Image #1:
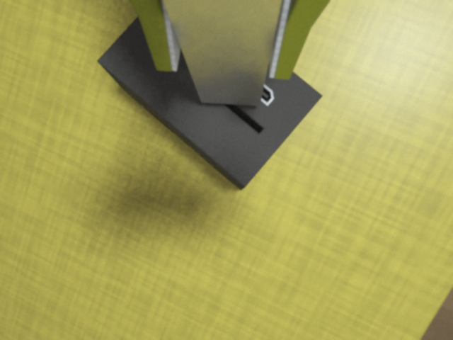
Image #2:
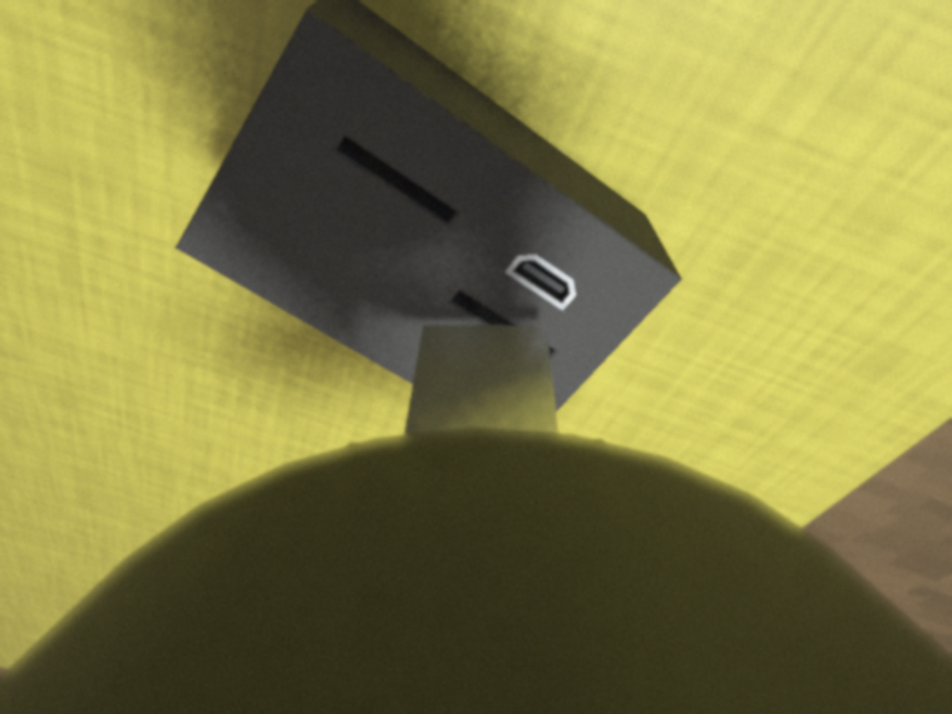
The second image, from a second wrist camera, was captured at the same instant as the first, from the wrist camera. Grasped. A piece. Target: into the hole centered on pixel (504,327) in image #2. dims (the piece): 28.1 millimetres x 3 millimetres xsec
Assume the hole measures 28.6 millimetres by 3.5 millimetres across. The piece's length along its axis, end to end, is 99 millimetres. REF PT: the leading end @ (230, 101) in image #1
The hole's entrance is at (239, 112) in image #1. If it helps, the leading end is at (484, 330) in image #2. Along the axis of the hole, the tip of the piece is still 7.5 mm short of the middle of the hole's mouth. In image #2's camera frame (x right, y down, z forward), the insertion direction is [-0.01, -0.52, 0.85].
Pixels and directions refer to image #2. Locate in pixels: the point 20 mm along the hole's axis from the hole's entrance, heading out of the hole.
(508, 372)
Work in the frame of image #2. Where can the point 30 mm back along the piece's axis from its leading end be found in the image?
(482, 406)
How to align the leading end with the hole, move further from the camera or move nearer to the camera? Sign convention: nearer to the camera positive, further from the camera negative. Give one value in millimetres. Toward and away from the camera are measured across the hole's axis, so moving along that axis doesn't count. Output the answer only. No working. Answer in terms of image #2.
-3.6
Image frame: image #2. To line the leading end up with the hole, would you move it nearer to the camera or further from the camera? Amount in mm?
further, 3.6 mm
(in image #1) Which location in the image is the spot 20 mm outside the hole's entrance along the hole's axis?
(241, 101)
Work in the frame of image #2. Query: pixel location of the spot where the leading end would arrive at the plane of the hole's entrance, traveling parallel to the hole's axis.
(484, 315)
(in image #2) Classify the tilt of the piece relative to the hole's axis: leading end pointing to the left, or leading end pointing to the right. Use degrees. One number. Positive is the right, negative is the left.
2.2
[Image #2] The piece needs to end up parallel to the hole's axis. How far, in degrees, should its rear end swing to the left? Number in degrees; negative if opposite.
-2.2
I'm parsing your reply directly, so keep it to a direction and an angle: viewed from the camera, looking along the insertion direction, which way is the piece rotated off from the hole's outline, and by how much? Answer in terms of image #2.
counterclockwise 36.5°
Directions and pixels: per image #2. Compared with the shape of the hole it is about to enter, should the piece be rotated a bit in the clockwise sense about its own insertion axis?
Yes
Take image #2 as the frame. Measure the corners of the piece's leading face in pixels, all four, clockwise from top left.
(423, 324), (546, 325), (546, 336), (423, 336)
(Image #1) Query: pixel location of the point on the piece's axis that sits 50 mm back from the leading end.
(227, 59)
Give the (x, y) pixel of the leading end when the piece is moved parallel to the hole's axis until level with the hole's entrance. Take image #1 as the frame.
(230, 105)
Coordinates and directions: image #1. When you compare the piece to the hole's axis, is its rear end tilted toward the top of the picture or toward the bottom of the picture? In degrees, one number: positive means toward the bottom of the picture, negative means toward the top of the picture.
-0.4
